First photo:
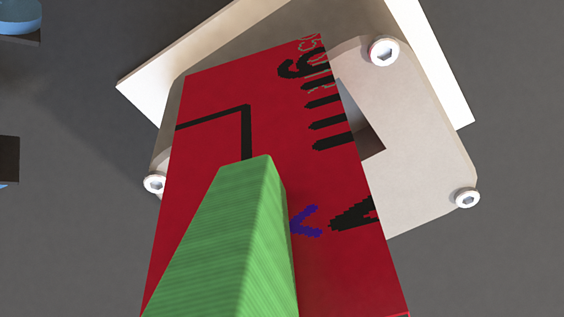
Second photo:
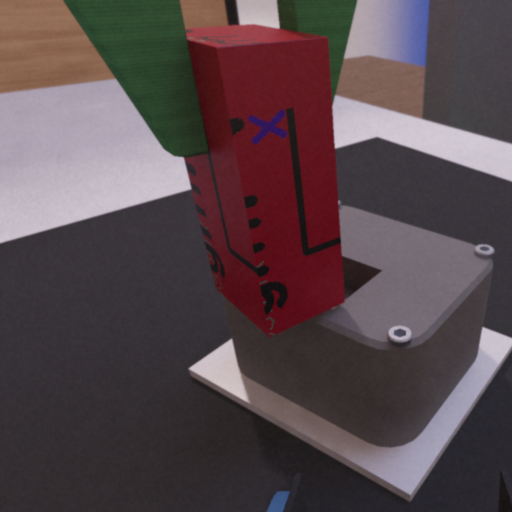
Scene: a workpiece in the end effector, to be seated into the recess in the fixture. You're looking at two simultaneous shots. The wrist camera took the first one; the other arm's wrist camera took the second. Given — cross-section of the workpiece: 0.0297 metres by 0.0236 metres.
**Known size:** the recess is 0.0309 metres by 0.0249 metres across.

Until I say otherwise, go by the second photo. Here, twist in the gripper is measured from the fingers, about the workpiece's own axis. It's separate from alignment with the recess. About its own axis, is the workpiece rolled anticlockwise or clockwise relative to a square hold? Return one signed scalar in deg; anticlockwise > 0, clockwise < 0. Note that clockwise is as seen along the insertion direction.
0

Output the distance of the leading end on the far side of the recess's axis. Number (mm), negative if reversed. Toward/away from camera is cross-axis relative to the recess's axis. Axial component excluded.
-12.3

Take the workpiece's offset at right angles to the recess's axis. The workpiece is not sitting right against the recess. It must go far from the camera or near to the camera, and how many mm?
Far from the camera, by 12.3 mm.

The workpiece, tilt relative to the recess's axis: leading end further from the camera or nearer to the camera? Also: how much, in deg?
nearer, 1°

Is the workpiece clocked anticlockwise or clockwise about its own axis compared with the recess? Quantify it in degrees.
clockwise, 16°

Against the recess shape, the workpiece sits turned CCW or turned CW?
CW

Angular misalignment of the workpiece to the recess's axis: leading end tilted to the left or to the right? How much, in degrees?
right, 1°
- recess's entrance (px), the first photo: x=308, y=145
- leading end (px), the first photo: x=269, y=99
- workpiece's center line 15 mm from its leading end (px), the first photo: x=272, y=139
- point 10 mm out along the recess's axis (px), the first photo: x=312, y=172
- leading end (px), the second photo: x=279, y=295
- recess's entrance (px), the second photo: x=318, y=272
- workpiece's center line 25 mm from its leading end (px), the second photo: x=266, y=213
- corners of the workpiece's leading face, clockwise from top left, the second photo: x=216, y=289, x=287, y=262, x=344, y=302, x=269, y=338
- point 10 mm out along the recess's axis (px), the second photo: x=316, y=243
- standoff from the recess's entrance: 1.1 mm
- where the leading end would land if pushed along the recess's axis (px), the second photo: x=279, y=299
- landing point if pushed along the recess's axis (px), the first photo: x=268, y=97

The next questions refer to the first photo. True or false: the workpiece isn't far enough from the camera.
True

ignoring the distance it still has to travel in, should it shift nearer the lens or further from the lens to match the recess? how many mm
further from the lens, 15.1 mm
